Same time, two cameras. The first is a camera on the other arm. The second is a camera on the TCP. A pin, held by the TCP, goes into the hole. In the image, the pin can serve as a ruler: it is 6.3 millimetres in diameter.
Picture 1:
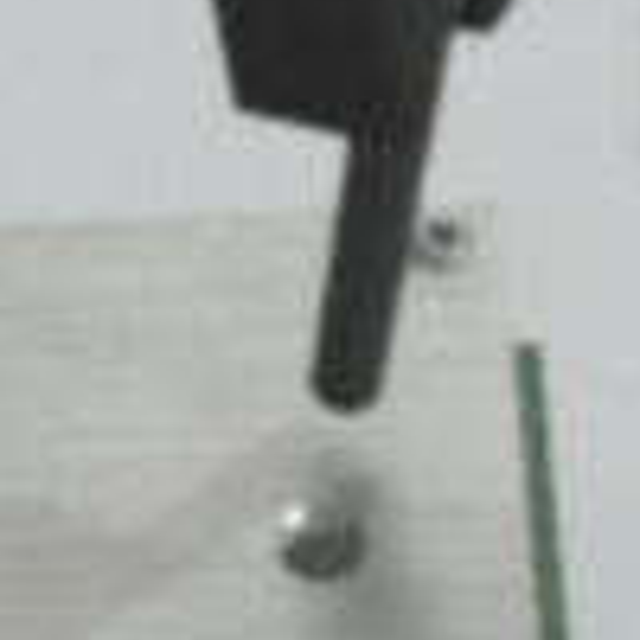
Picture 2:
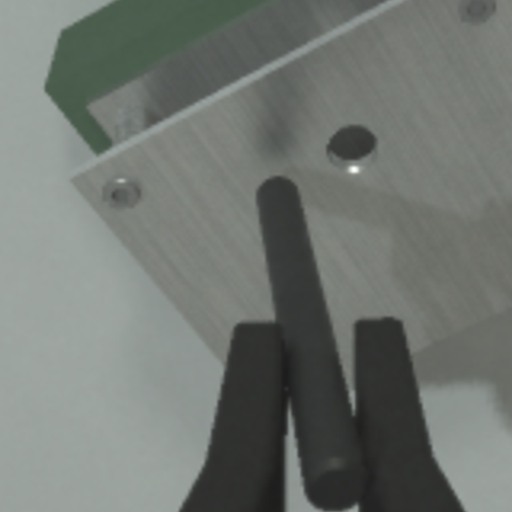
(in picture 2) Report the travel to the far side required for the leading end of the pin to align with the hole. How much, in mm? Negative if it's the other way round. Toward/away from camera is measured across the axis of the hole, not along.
-3

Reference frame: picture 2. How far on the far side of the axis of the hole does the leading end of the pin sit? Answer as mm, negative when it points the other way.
3

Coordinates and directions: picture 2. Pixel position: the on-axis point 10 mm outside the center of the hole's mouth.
(358, 185)

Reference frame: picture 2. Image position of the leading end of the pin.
(277, 194)

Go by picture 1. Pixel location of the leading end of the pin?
(344, 387)

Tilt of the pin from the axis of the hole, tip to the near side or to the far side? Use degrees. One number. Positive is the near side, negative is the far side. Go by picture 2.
-9

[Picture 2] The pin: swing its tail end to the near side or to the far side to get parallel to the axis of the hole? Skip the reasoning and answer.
Far side

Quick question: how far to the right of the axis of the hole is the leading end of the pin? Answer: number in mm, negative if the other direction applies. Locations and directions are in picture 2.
-12

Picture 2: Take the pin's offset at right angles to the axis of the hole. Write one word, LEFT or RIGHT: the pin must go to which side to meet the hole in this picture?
RIGHT

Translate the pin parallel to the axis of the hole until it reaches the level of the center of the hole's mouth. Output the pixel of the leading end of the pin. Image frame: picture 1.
(345, 434)

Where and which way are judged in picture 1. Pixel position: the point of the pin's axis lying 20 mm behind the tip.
(370, 245)

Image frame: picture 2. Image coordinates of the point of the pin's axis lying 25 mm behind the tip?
(293, 275)

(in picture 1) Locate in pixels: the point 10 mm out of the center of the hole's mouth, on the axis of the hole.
(319, 467)

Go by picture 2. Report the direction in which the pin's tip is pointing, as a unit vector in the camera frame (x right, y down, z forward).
[-0.14, -0.37, 0.92]

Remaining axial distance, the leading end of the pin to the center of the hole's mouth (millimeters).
6 mm

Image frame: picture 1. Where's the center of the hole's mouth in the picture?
(321, 544)

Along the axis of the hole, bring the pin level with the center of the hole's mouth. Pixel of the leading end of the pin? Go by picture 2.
(276, 171)

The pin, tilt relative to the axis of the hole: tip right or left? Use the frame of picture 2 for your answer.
Left

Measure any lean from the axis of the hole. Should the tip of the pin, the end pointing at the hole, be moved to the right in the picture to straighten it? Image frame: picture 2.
Yes

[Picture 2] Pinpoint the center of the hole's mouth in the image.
(353, 148)

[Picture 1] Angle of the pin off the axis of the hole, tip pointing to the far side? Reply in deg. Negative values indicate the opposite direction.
8

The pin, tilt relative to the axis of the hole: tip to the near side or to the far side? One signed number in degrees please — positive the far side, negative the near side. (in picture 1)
8
